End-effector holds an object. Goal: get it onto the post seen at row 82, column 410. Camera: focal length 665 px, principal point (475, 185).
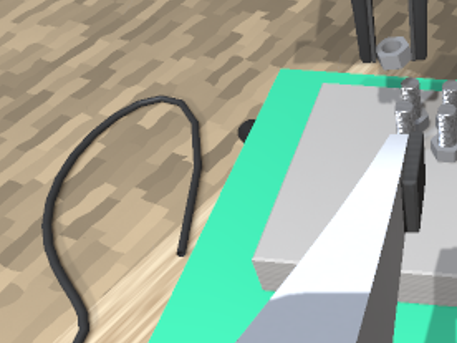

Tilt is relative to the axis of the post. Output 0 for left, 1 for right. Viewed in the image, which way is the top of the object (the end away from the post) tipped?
0
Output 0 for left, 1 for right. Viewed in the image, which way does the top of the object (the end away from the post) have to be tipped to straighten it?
1
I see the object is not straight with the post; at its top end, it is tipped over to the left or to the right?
It is tipped to the left.
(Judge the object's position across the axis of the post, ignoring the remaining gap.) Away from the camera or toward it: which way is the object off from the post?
toward
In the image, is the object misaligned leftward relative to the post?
Yes
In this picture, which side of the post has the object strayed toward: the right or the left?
It has strayed toward the left.
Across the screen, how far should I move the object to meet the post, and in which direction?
3.9 mm to the right
